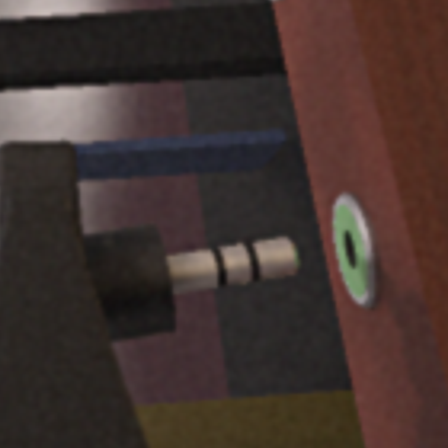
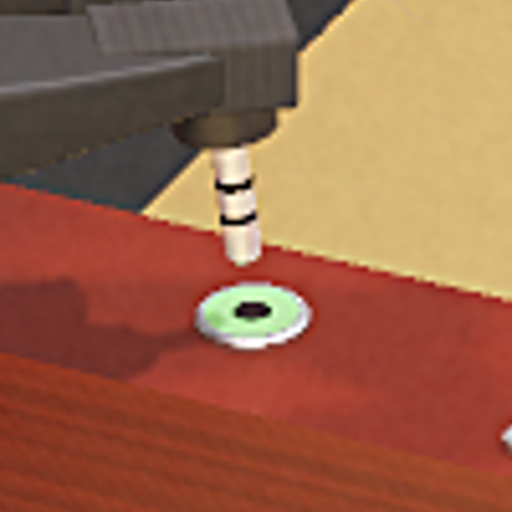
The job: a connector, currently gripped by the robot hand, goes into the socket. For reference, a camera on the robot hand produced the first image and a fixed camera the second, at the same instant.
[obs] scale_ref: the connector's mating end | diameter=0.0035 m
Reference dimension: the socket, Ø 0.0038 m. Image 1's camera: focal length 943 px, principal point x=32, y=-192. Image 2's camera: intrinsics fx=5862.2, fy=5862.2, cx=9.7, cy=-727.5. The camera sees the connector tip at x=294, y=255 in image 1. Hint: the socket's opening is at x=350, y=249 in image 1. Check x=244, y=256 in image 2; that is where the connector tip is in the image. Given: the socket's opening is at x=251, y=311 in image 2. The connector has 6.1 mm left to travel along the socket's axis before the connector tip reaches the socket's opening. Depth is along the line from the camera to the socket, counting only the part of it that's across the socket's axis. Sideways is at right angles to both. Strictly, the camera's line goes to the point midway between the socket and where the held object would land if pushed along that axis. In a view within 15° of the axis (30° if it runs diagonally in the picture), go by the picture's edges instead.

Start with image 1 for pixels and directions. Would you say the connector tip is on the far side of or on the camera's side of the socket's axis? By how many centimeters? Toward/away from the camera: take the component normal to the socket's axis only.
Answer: 0.0 cm
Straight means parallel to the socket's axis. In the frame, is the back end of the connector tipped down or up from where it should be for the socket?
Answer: down
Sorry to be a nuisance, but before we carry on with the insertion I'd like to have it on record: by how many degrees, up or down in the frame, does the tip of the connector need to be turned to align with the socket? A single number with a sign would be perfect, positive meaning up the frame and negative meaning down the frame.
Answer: -5°
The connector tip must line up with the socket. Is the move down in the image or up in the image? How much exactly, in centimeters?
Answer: 0.0 cm
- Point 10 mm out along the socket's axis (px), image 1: x=256, y=256
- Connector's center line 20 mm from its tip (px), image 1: x=106, y=285
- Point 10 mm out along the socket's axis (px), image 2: x=247, y=219
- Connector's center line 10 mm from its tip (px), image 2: x=231, y=162
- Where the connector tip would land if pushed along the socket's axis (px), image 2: x=247, y=313
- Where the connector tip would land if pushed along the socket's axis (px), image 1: x=352, y=251
